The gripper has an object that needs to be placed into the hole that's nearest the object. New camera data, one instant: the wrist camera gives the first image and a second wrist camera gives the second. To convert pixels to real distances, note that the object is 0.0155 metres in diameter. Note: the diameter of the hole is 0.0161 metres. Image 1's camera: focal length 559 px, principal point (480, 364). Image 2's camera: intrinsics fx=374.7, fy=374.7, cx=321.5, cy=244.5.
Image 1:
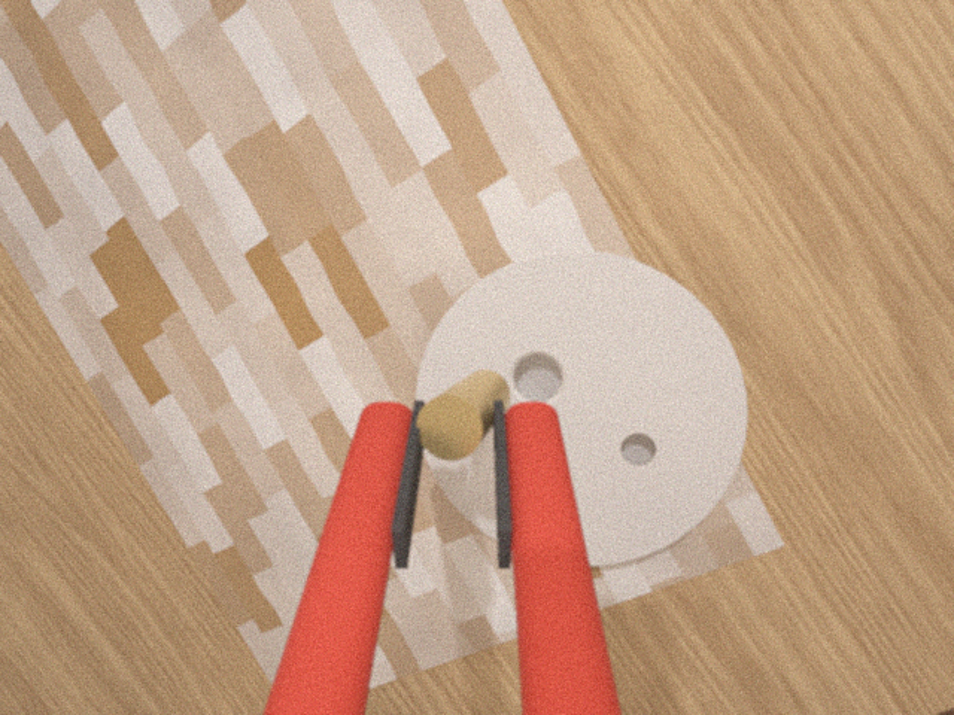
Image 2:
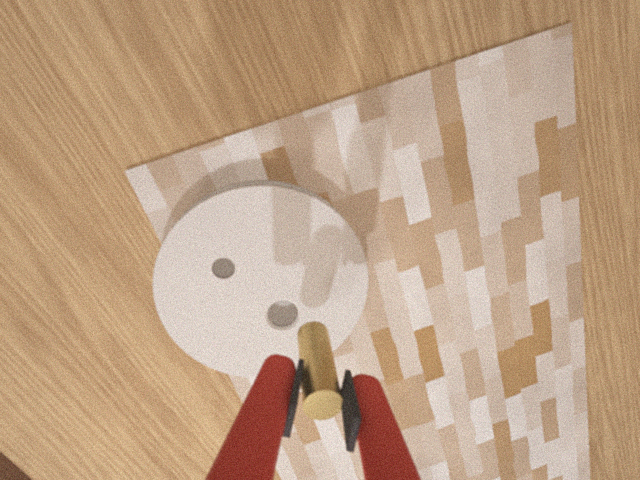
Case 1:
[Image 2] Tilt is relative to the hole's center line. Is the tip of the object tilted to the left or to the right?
The tip is tilted to the right.
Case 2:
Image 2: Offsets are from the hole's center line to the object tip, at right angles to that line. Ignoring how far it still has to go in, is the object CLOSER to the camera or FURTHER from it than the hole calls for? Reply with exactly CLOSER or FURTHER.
FURTHER
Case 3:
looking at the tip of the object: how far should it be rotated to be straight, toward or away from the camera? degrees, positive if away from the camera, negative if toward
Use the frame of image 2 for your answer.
+4°
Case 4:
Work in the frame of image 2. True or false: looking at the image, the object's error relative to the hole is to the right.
True
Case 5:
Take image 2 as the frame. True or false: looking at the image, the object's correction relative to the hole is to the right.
False
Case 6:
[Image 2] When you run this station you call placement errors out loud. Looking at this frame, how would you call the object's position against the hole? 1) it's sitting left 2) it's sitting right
2
